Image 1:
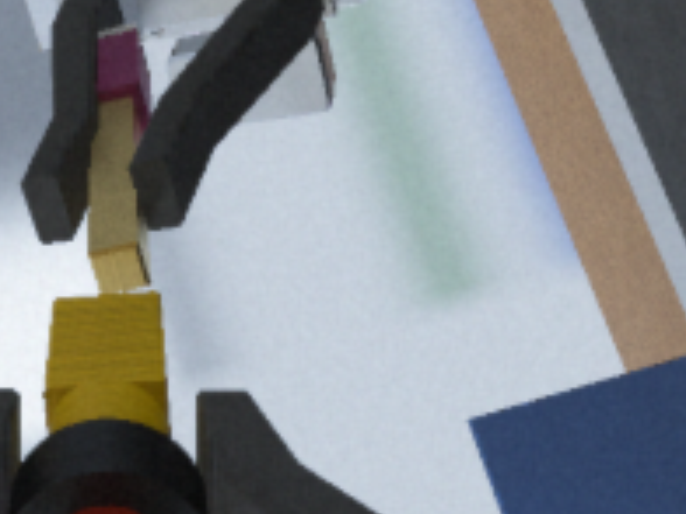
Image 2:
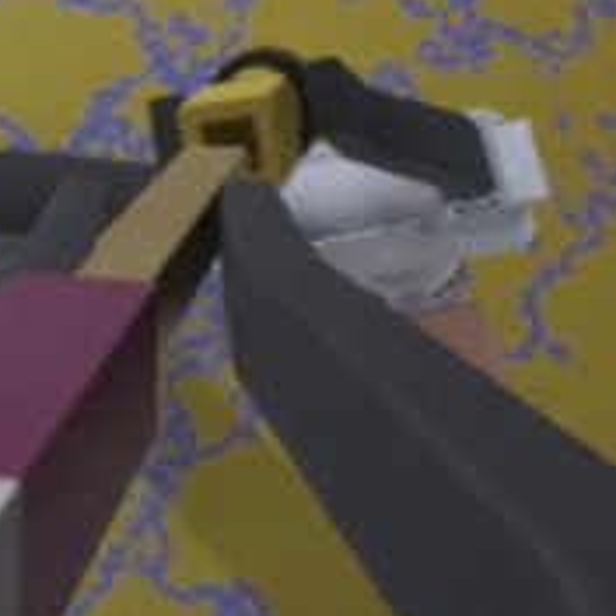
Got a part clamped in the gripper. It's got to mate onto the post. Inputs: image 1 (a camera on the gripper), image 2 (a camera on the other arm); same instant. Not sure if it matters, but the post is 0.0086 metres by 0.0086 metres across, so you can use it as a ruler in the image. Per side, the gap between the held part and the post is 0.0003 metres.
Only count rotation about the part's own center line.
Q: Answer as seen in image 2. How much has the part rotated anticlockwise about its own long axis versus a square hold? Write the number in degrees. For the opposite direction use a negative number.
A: -5

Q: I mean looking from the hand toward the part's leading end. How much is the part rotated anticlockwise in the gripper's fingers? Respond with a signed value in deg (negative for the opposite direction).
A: 5
